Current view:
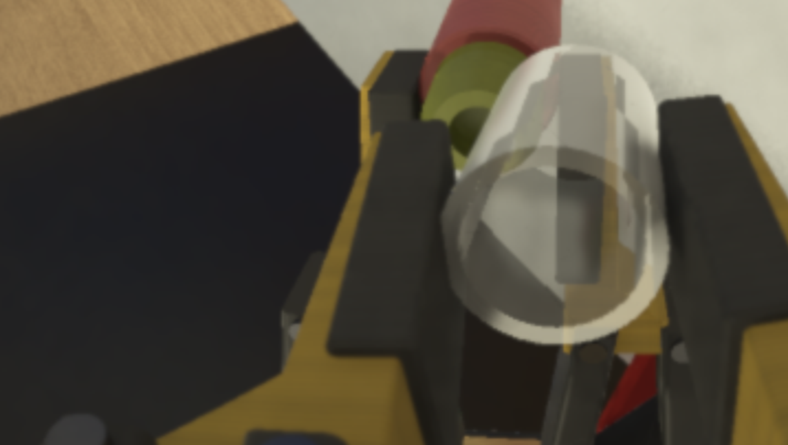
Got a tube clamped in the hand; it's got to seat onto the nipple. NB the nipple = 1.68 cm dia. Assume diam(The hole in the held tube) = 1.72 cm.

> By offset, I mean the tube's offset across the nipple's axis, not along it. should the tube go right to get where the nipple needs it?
no
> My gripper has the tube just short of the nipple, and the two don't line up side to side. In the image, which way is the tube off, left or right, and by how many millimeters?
Right, 13 mm
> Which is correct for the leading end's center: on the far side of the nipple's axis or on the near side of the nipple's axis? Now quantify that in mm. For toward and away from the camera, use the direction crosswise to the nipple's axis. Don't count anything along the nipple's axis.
Near side, 4 mm
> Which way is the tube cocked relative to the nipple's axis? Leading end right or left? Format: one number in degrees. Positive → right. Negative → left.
5
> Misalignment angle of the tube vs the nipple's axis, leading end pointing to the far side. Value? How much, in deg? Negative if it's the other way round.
6
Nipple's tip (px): (479, 134)
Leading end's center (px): (576, 121)
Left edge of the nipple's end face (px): (431, 128)
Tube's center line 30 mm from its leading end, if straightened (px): (576, 257)
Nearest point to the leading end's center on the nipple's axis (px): (477, 139)
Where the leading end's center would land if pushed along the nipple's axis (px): (575, 116)
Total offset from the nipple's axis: 13 mm
